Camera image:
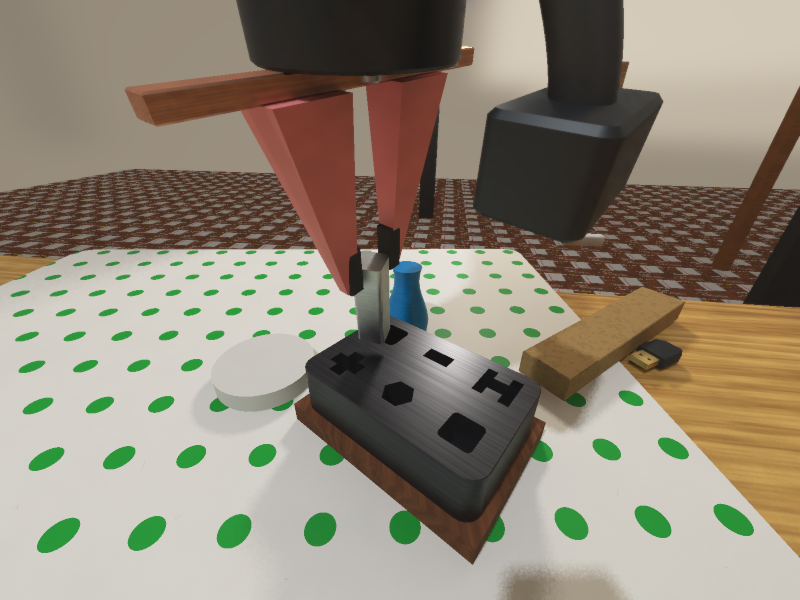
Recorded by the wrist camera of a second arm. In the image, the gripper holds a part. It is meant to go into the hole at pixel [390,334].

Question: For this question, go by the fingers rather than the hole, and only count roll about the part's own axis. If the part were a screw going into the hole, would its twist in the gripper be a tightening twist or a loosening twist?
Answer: It would be a loosening twist of 24 degrees.
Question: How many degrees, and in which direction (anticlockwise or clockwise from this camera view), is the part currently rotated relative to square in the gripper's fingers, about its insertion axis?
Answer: 24°, anticlockwise
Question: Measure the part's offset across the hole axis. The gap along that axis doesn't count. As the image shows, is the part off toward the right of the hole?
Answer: No
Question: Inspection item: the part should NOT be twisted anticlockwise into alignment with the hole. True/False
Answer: True
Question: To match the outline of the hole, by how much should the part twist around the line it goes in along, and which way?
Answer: Clockwise, 24°.
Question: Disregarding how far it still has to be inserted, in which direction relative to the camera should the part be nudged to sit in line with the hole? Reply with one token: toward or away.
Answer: away
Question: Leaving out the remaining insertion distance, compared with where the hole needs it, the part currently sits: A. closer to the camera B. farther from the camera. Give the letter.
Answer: A
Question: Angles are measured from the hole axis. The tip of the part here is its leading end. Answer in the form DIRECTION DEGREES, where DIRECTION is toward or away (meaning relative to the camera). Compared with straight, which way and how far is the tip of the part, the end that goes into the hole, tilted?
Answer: away 12
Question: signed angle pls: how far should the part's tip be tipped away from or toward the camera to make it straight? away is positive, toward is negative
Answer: -12°
